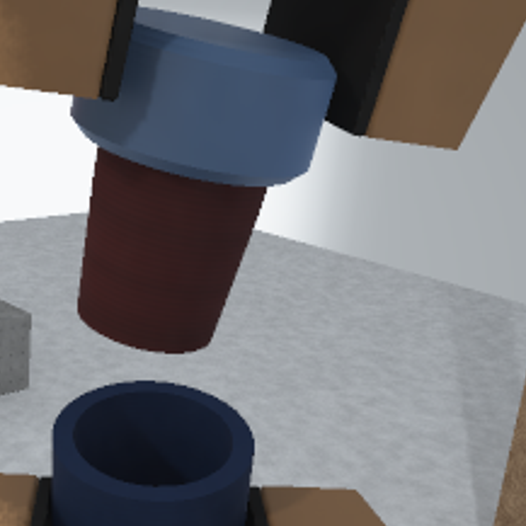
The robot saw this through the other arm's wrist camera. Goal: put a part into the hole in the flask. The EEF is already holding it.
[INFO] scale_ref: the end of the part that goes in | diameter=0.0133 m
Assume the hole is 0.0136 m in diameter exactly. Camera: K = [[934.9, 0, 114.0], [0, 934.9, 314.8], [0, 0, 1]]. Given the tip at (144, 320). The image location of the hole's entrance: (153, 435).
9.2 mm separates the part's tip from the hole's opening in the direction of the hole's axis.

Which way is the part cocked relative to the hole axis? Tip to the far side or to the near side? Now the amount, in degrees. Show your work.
If it were straight, the part would be seen about 61° from end-on
It's seen about 67° from end-on
Its rear end leans 67 - 61 = 6° to the far side, so its tip points to the near side
Answer: near side, 6°

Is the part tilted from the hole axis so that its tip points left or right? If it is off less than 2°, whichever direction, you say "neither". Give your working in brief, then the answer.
Tip at (144, 320)
20 mm back along its center line: (203, 81)
If it were straight, that would be at (158, 80)
The difference has a component of 45.3 px right
At about 13.6 px/mm, that's 45.3 / 13.6 = 3.3 mm
Its rear end leans asin(3.3 / 20) = 9° that way, so its tip points left
Answer: left

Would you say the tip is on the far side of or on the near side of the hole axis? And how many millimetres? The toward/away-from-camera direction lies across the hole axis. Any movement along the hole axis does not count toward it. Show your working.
Tip at (144, 320), hole at (153, 435)
Gap along the axis ≈ 9.2 mm
Pushed straight in, it lands at (139, 412)
Its miss has a component of 21.6 px to the far side
Scale that way ≈ 6.71 px/mm
Offset = 21.6 / 6.71 = 3.2 mm
Answer: far side, 3.2 mm
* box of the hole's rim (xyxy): [73, 391, 233, 486]
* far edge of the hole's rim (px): (155, 391)
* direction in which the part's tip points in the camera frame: [-0.21, 0.90, 0.39]
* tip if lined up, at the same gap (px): (159, 341)
